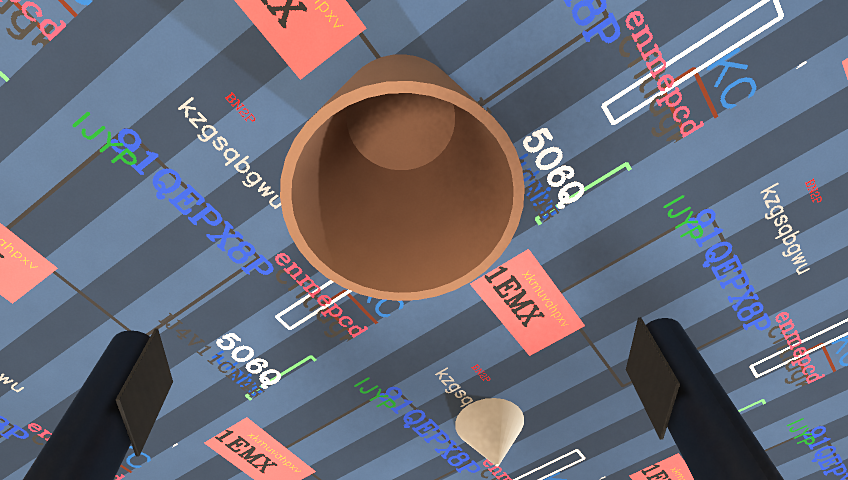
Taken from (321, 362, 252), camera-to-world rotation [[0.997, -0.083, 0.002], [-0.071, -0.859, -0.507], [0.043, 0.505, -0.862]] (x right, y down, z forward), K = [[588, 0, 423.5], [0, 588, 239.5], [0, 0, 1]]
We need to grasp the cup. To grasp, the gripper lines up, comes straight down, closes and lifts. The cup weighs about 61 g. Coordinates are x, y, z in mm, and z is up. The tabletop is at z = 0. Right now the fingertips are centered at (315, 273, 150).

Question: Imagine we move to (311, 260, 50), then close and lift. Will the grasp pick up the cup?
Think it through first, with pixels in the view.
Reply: Open fingertips: (254, 205) and (527, 201)
Their height above the table: 50 mm
Way in: clear.
The fingers overlap it by 34 mm from their tips.
Width at the pads: 71 mm
Once gripped, the pads press on it about 20° from head-on.
Weight: about 61 g
Center of mass: (401, 150), 18 mm horizontally from the middle of where it's gripped
The pads can hold that.
Answer: Yes.

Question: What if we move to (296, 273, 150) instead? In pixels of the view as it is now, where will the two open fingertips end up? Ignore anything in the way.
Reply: (84, 362) and (552, 350)

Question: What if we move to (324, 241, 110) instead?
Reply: (270, 344) and (605, 336)

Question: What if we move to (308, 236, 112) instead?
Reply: (221, 364) and (557, 356)

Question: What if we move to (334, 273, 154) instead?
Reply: (251, 358) and (724, 346)

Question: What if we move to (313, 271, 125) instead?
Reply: (195, 298) and (591, 289)

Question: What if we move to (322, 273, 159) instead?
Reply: (184, 383) and (678, 369)
